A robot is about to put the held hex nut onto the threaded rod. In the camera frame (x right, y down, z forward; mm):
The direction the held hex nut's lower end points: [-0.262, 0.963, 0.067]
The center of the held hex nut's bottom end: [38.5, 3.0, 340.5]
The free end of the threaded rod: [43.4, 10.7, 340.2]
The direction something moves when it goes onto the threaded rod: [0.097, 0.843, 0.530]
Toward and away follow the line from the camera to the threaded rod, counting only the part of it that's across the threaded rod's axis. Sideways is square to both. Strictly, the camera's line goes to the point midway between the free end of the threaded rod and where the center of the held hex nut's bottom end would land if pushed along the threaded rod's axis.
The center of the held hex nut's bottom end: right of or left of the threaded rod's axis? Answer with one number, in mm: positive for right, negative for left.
-4.6
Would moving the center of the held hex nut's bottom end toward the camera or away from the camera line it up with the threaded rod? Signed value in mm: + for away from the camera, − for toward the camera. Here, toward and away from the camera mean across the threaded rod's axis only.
-4.0
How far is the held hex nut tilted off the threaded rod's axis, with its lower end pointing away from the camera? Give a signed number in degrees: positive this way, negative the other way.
-30
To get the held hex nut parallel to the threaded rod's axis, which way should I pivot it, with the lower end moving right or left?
Right
